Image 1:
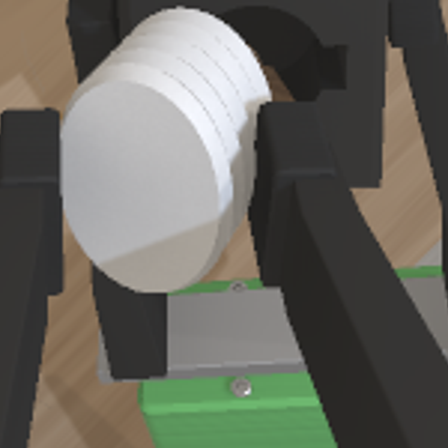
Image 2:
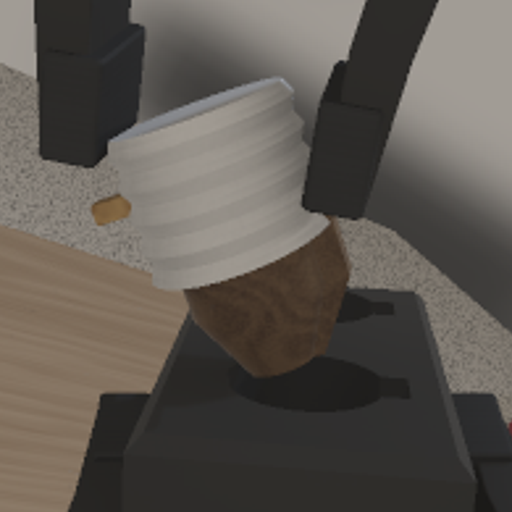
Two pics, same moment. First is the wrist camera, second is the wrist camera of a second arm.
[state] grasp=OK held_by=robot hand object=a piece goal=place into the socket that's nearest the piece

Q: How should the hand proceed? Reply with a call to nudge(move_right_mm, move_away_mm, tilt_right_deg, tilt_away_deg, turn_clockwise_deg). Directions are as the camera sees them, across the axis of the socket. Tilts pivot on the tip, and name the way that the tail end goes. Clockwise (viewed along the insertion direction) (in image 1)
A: nudge(3.5, 2.1, 21, 1, -4)
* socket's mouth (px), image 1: (254, 69)
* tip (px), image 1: (233, 65)
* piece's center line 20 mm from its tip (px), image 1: (188, 123)
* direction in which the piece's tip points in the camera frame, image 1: [0.44, -0.43, 0.79]
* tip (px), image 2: (282, 362)
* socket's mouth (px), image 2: (305, 380)
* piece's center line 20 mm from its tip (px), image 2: (240, 239)
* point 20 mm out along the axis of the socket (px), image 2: (314, 251)
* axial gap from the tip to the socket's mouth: 2.0 mm
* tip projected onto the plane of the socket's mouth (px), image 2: (282, 374)
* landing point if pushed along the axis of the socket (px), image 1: (232, 60)
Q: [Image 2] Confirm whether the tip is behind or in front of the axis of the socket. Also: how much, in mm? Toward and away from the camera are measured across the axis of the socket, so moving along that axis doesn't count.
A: 2.0 mm behind
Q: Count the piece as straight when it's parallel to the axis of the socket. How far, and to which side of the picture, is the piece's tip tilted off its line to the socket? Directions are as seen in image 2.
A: 21° to the right
